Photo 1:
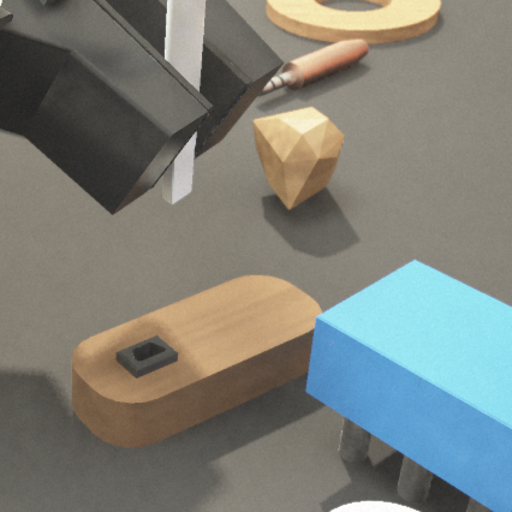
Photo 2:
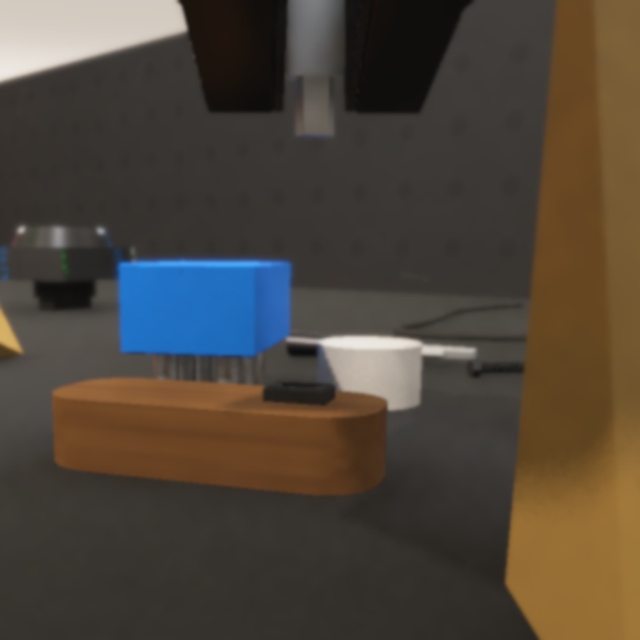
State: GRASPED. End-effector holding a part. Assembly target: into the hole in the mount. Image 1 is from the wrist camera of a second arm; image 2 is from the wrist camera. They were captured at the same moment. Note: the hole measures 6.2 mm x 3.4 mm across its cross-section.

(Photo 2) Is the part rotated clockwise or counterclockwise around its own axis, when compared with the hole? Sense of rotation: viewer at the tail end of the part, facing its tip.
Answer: counterclockwise
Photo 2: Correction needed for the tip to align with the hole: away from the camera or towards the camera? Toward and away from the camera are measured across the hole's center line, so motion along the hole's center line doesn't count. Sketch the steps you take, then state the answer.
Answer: Photo 2: tip at (315, 135), hole at (299, 384)
Photo 1: tip at (175, 195), hole at (147, 350)
Let g be the gap along the axis, d the offset away from photo 2's camera, and s the offset to the right in photo 2
s ≈ 1.6 mm
In photo 2 it looks 35.6 mm out along the axis: 0.99 g + 0.17 d = 35.6
In photo 1 it looks 3.5 mm across the axis (right is positive): 0.79 d - 0.61 s = 3.5
Solving: g = 35.0 mm, d = 5.7 mm
Answer: towards
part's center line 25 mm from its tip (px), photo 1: (184, 45)
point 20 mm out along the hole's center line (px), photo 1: (150, 258)
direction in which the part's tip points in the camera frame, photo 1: [0.05, 0.84, 0.54]
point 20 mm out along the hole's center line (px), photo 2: (301, 243)
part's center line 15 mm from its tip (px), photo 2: (315, 23)
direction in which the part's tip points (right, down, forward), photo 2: [0.01, 0.98, 0.18]
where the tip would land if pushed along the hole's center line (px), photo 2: (310, 378)
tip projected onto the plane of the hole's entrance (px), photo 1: (167, 368)
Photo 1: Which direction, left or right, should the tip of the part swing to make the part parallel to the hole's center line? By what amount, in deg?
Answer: right, 1°
